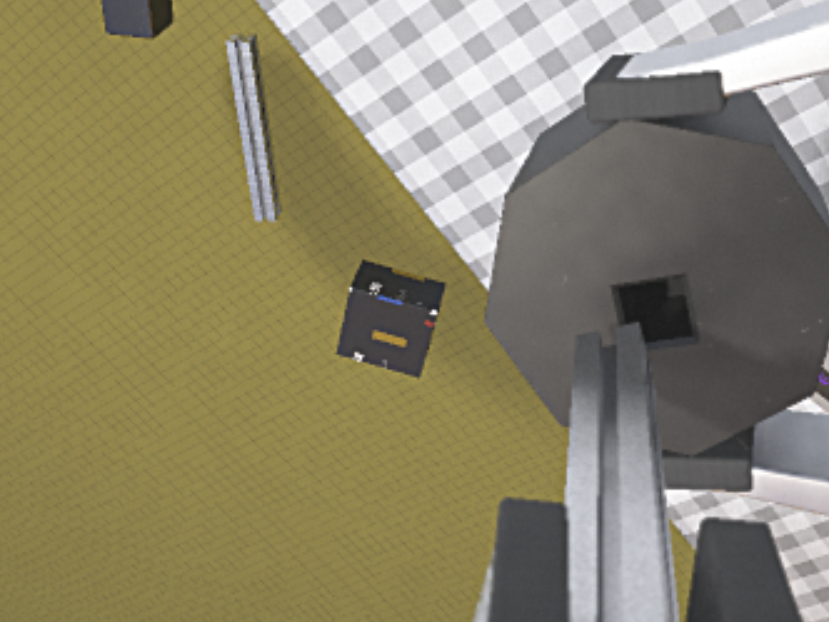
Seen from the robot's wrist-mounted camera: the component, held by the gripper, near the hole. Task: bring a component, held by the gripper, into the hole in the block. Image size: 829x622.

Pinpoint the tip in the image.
(614, 357)
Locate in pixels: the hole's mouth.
(655, 314)
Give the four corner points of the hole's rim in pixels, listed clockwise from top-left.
(617, 289), (682, 279), (693, 338), (629, 347)
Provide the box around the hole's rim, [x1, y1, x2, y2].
[617, 279, 693, 347]
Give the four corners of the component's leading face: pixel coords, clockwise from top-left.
(575, 335), (639, 322), (653, 379), (591, 392)
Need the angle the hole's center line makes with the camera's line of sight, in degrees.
23.1°
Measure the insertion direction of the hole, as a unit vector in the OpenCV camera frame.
[0.20, -0.32, 0.93]
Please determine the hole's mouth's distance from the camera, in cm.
17.0 cm
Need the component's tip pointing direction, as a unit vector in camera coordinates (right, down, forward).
[0.13, -0.31, 0.94]
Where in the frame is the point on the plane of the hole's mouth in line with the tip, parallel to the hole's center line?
(618, 330)
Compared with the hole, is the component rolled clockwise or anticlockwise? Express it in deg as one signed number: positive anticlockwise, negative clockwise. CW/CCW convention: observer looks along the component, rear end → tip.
2.2
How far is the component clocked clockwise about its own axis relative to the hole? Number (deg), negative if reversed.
-2.2
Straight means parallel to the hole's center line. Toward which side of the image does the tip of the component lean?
Left
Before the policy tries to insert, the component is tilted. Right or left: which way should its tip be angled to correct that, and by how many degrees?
Right, 4.0 degrees
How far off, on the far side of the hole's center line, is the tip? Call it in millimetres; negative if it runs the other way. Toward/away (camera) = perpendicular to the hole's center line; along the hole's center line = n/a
3.7
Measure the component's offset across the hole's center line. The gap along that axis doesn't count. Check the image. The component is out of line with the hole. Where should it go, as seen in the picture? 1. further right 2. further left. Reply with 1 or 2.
1
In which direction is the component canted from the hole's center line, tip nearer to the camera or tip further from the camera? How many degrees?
further, 1.2°
